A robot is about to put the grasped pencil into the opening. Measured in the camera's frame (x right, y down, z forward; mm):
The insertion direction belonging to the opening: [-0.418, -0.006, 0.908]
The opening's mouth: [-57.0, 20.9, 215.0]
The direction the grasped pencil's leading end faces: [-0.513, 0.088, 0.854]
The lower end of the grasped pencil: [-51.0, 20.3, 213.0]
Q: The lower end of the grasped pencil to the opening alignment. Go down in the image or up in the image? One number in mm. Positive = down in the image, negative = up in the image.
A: 1

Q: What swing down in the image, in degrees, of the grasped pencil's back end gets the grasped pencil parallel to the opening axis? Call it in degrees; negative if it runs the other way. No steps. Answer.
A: 5

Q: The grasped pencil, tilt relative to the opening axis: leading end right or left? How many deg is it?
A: 6 degrees left

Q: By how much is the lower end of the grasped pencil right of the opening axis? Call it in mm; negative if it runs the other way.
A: 5
